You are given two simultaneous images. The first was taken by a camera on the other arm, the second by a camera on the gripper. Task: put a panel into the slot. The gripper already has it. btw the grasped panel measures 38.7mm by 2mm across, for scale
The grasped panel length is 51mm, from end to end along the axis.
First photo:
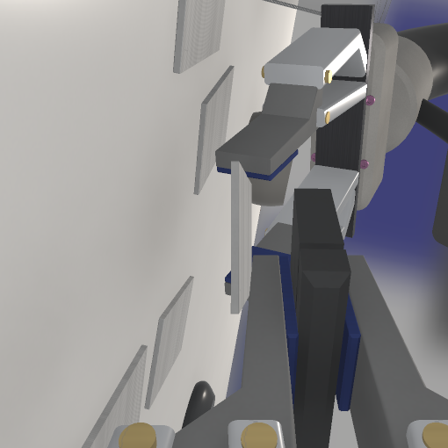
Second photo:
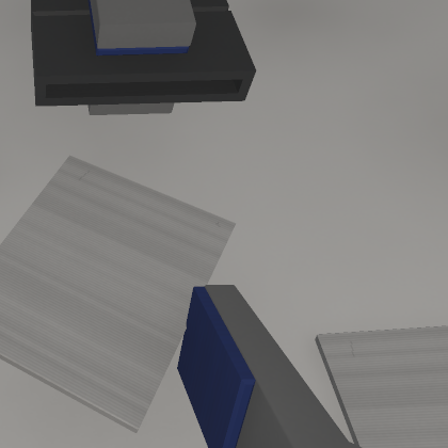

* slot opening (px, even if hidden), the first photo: (306, 274)
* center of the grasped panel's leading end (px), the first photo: (234, 237)
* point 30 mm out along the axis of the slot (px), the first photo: (299, 213)
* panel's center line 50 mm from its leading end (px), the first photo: (248, 237)
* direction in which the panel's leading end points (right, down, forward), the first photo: [-0.07, -0.04, -1.00]
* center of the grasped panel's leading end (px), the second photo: (148, 190)
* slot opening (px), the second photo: (142, 88)
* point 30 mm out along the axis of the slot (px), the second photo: (168, 197)
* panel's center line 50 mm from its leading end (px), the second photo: (36, 370)
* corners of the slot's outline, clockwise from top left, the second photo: (45, 84), (243, 79), (238, 93), (45, 98)
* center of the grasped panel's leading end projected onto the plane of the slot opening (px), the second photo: (140, 150)
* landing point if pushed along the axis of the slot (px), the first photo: (231, 265)
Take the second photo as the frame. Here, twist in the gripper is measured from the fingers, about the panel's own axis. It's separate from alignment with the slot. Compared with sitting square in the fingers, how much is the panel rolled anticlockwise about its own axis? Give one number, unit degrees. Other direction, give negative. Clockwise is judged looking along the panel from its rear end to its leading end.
-0.3
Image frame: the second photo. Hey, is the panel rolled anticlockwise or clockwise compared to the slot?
clockwise
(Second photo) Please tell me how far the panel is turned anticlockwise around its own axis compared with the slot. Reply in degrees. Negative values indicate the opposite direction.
-1.8
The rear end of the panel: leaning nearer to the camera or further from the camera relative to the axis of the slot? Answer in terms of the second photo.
nearer
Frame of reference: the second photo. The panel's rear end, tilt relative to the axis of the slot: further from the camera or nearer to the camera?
nearer
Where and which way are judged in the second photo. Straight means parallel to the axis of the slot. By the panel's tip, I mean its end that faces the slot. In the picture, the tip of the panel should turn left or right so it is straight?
left
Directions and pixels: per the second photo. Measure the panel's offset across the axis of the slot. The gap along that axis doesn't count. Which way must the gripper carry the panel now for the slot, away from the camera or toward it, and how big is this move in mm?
Toward the camera, 17 mm.
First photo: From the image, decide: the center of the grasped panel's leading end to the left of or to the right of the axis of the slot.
left
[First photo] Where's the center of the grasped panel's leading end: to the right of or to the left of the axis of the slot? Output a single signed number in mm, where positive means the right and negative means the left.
-17
